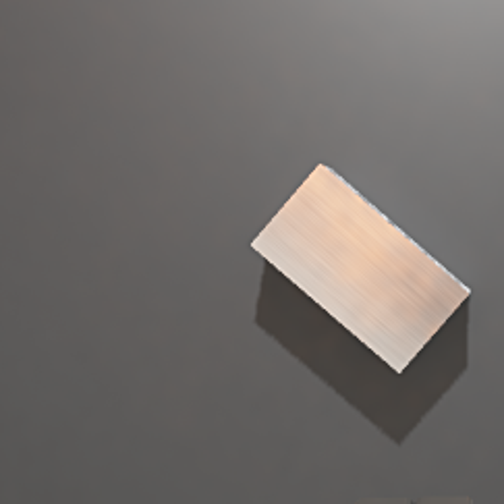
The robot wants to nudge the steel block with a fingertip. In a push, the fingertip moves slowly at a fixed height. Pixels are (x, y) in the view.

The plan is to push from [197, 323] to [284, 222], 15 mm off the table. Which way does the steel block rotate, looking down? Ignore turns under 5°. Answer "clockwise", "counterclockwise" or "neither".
clockwise
